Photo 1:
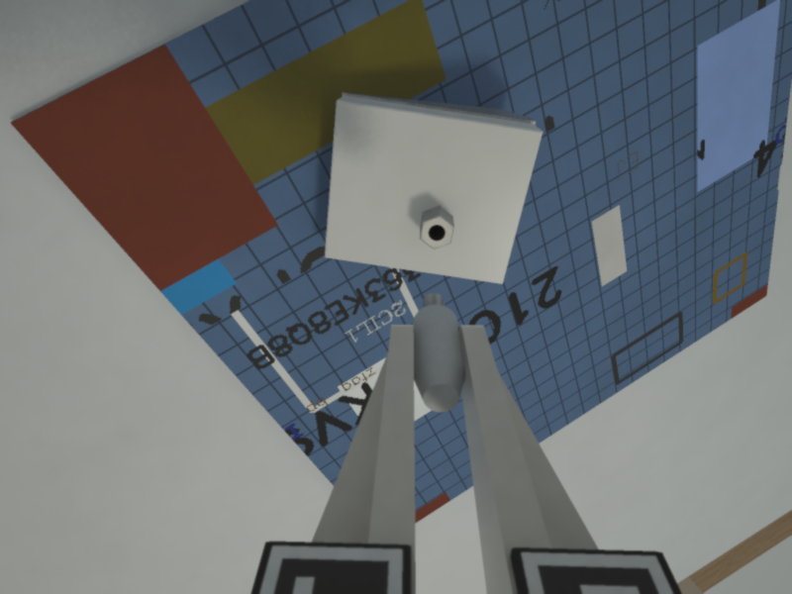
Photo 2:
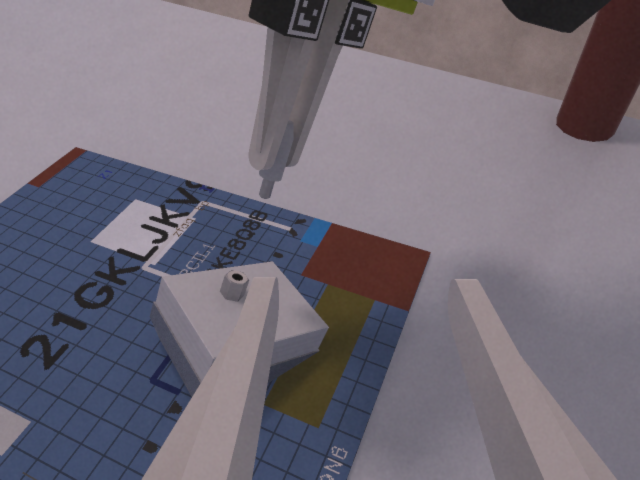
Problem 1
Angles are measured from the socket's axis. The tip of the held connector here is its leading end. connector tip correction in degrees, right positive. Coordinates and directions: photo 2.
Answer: -3

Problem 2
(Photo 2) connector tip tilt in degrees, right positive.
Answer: 3

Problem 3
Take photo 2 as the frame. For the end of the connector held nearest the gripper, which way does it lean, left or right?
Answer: left

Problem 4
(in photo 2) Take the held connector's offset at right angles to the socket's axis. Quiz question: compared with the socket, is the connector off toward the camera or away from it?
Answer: Away from it

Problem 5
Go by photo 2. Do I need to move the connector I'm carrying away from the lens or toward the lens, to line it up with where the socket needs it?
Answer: I need to move it toward the lens.

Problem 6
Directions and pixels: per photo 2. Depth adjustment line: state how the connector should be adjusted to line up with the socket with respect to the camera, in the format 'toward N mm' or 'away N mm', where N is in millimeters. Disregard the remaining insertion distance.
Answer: toward 2.4 mm
